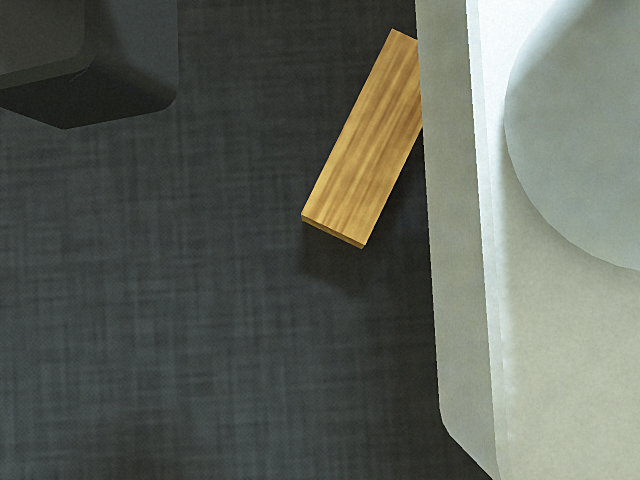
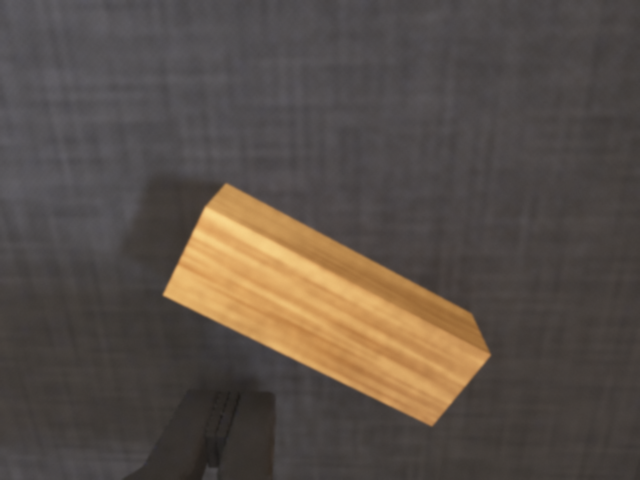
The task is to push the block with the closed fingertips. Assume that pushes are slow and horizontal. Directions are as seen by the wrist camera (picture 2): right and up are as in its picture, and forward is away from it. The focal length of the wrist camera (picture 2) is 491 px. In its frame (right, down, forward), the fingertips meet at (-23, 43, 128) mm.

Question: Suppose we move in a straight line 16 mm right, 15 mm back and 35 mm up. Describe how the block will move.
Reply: It slides, and turns clockwise by about 20° (seen from above).
